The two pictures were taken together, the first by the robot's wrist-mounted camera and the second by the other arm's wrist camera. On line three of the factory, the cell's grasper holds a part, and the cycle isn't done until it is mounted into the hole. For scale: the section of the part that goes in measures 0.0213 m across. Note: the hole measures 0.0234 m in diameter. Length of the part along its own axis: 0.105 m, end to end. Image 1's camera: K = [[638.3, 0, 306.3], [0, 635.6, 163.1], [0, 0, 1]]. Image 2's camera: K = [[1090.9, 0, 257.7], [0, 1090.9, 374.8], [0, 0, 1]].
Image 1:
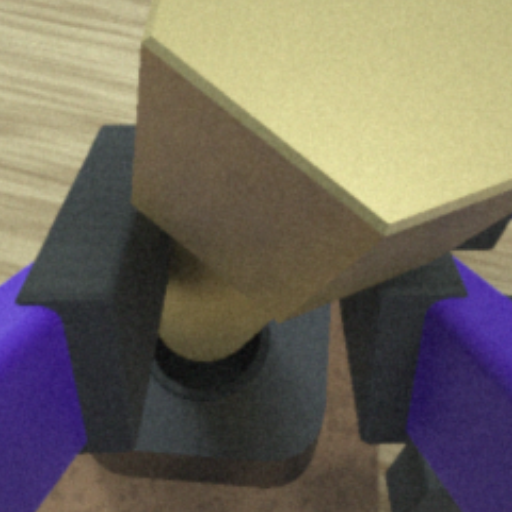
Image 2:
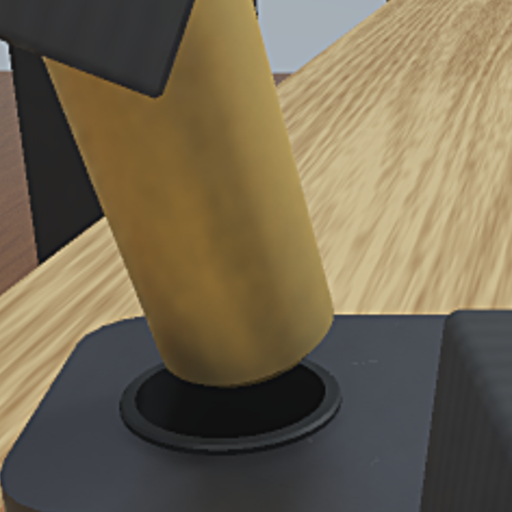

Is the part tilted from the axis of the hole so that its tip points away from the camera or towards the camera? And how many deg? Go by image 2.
away, 11°
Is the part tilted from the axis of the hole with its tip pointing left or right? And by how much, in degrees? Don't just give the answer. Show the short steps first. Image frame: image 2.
Tip at (250, 340)
30 mm back along its center line: (175, 113)
If it were straight, that would be at (237, 86)
The difference has a component of 62.4 px left
At about 9.45 px/mm, that's 62.4 / 9.45 = 6.6 mm
Its rear end leans asin(6.6 / 30) = 13° that way, so its tip points right
Answer: right, 13°
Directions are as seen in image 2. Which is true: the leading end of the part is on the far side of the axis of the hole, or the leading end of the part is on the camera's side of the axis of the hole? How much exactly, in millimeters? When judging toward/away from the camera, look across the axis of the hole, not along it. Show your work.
Image 2: tip at (250, 340), hole at (230, 392)
Image 1: tip at (205, 309), hole at (206, 335)
Let g be the gap along the axis, d the offset away from image 2's camera, and s the offset to the right in image 2
s ≈ 2.8 mm
In image 2 it looks 6.1 mm out along the axis: 0.9 g + 0.44 d - 0.01 s = 6.1
In image 1 it looks 0.6 mm across the axis (right is positive): -0.98 d + 0.19 s = 0.6
Solving: g = 6.8 mm, d = -0.1 mm
Answer: camera's side, 0.1 mm
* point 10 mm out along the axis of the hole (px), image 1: (203, 316)
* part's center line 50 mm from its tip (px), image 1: (248, 237)
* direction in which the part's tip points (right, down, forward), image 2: [0.25, 0.77, 0.59]
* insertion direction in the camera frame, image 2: [0.04, 0.90, 0.43]
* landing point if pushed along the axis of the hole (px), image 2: (252, 391)
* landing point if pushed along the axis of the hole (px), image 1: (207, 322)
